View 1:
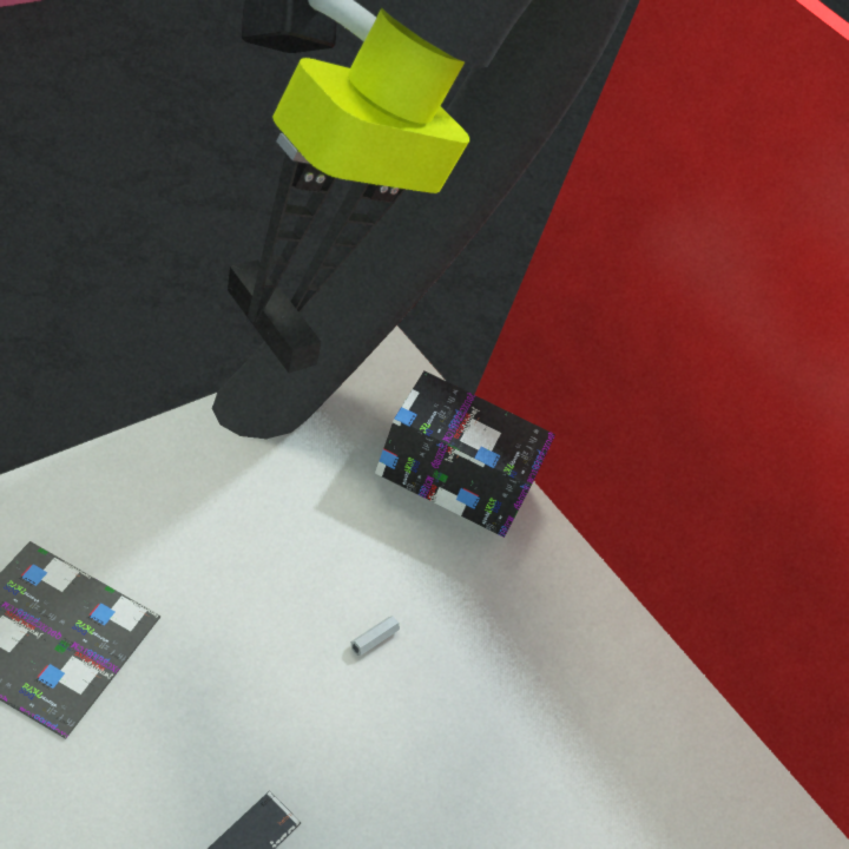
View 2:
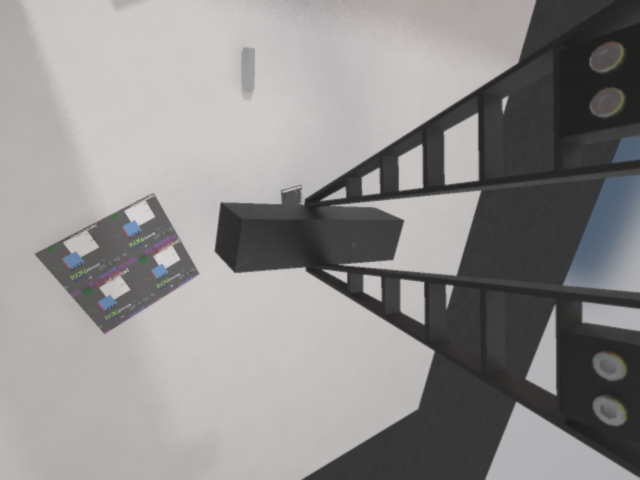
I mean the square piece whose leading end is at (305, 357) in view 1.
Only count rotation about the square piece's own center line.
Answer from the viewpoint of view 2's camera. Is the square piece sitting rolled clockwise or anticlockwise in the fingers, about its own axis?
clockwise
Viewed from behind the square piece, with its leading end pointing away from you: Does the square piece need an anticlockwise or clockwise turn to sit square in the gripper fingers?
anticlockwise
